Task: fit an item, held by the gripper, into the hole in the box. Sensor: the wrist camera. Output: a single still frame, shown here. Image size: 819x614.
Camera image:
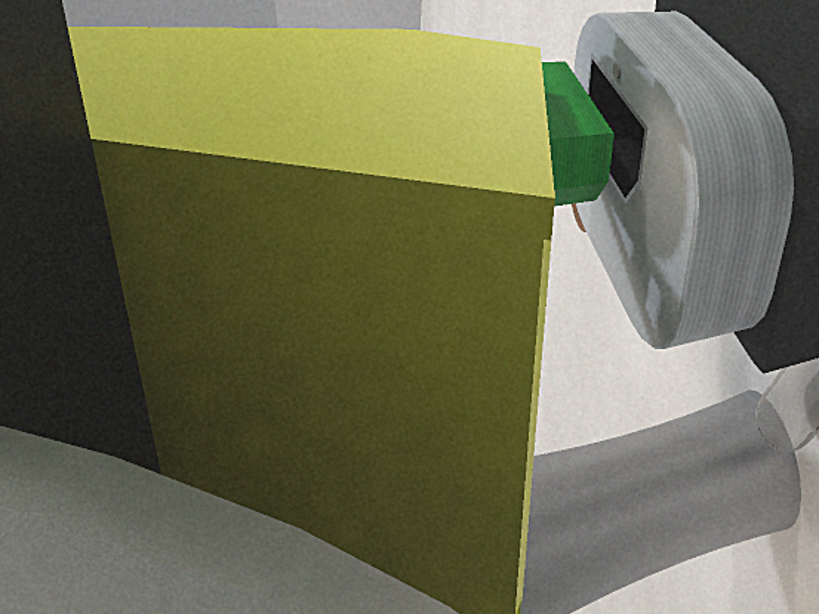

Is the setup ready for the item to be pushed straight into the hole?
Yes. It's lined up and straight, so push it straight in.
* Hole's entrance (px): [611, 130]
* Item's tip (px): [585, 133]
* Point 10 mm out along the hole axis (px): [534, 138]
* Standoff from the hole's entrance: 3.6 mm
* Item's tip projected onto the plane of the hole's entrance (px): [611, 130]
